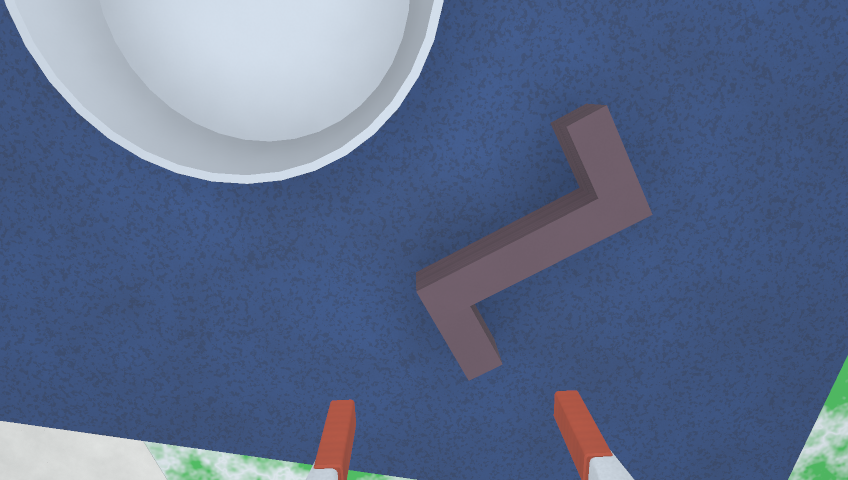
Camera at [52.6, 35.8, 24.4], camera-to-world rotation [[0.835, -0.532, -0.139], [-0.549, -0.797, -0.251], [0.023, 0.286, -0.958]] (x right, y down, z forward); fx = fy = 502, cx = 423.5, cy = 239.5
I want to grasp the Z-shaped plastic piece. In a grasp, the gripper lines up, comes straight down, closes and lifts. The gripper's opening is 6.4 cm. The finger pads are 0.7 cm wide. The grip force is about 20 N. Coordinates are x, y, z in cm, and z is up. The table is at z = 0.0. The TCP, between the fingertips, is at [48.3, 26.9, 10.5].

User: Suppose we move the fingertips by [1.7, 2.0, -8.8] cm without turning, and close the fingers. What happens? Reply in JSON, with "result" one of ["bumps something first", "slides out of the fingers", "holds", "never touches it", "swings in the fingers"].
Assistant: {"result": "bumps something first"}

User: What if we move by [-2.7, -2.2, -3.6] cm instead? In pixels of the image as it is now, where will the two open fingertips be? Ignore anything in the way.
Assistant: [343, 428] and [499, 421]

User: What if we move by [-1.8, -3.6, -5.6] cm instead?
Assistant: [384, 411] and [525, 405]

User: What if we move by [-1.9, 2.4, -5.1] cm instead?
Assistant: [296, 316] and [451, 310]
